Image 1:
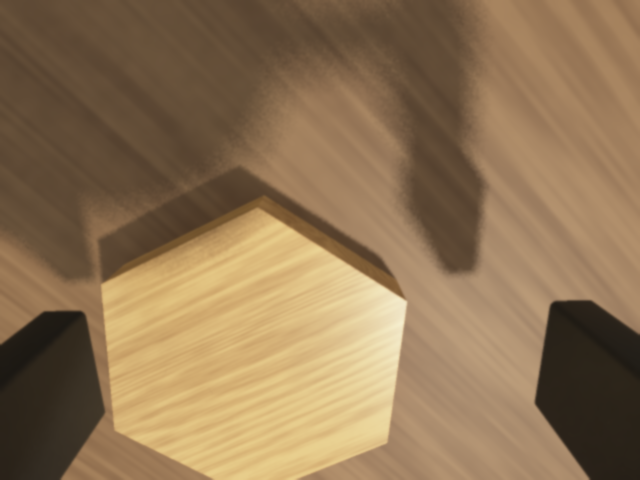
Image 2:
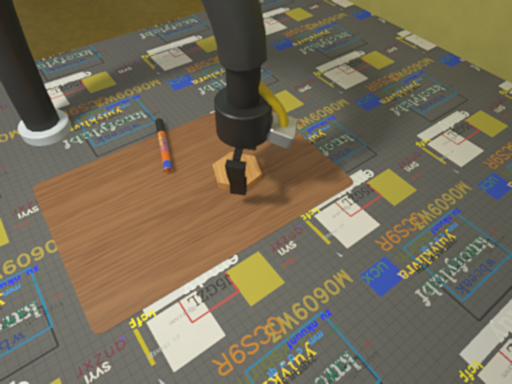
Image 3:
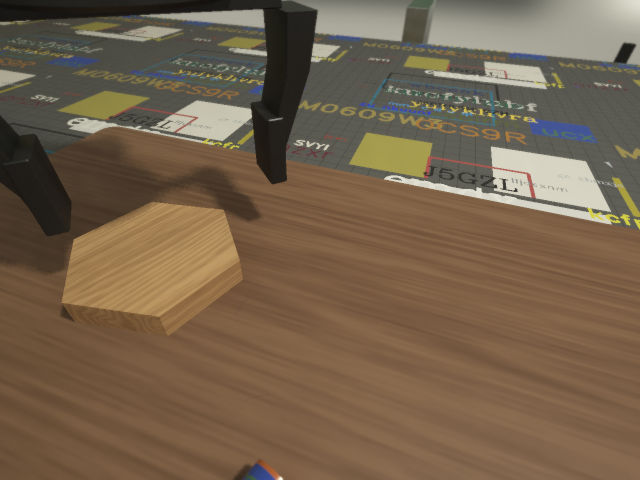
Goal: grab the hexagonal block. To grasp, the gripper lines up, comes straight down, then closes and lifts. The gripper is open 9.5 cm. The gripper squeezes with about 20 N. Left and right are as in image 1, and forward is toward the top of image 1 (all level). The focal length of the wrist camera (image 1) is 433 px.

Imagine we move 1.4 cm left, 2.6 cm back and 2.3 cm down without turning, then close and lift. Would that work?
Yes.

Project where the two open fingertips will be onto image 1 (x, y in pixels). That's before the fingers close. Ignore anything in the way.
(101, 396) and (437, 388)

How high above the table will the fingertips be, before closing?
1.1 cm

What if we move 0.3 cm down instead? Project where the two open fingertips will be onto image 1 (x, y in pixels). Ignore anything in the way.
(100, 357) and (532, 348)

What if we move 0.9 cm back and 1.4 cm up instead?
(68, 447) and (570, 436)
